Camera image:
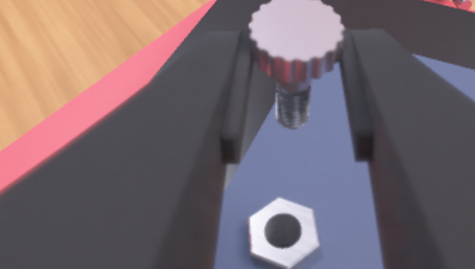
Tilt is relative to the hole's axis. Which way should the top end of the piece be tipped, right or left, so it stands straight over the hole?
It should be tipped left.
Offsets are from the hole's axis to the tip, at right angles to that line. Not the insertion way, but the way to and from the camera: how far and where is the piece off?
8 mm too far from the camera
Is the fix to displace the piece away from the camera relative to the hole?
No
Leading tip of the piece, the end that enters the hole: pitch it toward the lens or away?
Toward the lens
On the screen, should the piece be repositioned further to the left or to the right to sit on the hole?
It should be repositioned further to the left.
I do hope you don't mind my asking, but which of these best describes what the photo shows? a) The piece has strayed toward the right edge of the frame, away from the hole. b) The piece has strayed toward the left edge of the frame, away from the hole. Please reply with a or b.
a
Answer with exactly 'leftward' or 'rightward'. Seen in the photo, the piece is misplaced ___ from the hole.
rightward
